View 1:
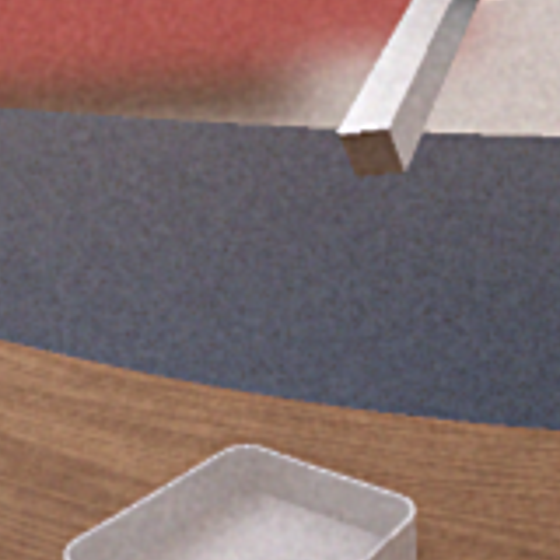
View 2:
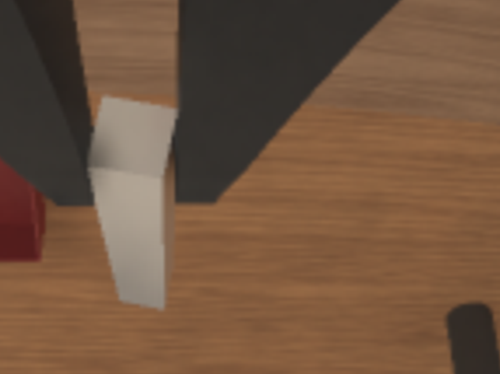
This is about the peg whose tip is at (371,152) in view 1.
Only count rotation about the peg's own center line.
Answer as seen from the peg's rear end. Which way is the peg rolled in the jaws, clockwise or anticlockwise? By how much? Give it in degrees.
clockwise, 11.4 degrees
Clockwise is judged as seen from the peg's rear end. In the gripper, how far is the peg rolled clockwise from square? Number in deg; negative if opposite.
+11.4
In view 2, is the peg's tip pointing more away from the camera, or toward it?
away
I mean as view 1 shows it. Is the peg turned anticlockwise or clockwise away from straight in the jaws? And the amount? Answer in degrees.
anticlockwise, 11.4 degrees
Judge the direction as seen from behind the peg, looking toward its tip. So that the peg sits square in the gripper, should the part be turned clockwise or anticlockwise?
anticlockwise
